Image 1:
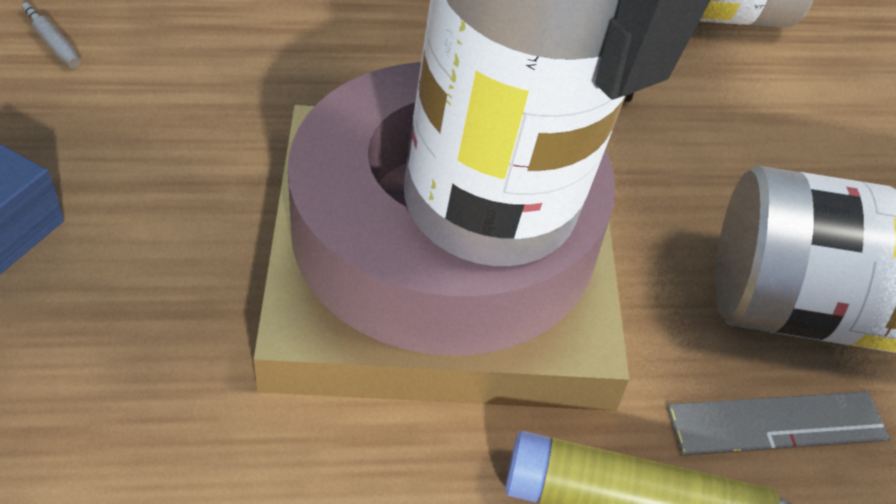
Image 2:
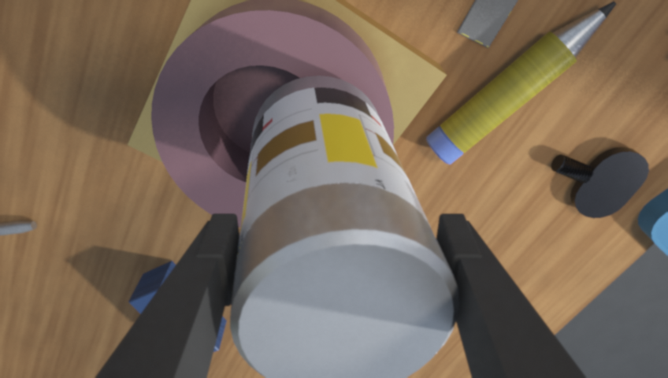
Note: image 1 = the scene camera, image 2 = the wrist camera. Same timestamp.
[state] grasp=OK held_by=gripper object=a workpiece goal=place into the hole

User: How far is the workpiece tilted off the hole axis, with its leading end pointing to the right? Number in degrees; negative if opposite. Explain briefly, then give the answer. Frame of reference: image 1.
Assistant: Leading end at [491, 197]
50 mm back along its center line: [523, 73]
If it were straight, that would be at [513, 60]
The difference has a component of 10.8 px to the right
At about 3.99 px/mm, that's 10.8 / 3.99 = 2.7 mm
Its back end leans asin(2.7 / 50) = 3° that way, so its leading end points to the left
Answer: -3

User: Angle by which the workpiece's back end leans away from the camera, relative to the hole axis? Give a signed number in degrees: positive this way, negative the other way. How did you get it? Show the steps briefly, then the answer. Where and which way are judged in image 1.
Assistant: If it were straight, the workpiece would be seen about 44° from end-on
It's seen about 39° from end-on
Its back end leans 44 - 39 = 5° nearer to the camera, so its leading end points further from the camera
Answer: -5

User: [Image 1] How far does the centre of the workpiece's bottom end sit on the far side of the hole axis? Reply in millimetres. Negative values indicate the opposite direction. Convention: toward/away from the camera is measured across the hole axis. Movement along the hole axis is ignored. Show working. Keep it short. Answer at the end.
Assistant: Image 1: leading end at [491, 197], hole at [455, 155]
Image 2: leading end at [317, 136], hole at [264, 130]
Let g be the gap along the axis, d the offset away from image 1's camera, and s the offset to the right in image 1
s ≈ 12.2 mm
In image 1 it looks -10.5 mm out along the axis: 0.72 g + 0.7 d - 0.02 s = -10.5
In image 2 it looks 20.7 mm across the axis (right is positive): -0.95 d + 0.31 s = 20.7
Solving: g = 3.1 mm, d = -17.8 mm
Answer: -17.8
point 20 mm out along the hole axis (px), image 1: [461, 106]
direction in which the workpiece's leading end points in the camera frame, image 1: [-0.13, 0.57, 0.81]
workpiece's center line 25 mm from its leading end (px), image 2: [322, 166]
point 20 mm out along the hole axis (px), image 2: [257, 152]
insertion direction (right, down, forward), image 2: [0.00, -0.52, 0.86]
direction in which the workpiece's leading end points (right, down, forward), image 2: [-0.10, -0.52, 0.85]
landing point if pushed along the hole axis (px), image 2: [317, 133]
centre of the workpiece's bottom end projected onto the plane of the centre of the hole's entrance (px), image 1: [489, 203]

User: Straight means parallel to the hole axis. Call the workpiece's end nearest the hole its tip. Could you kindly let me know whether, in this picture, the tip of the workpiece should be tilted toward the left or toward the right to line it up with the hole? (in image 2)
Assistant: The tip should be tilted toward the right.
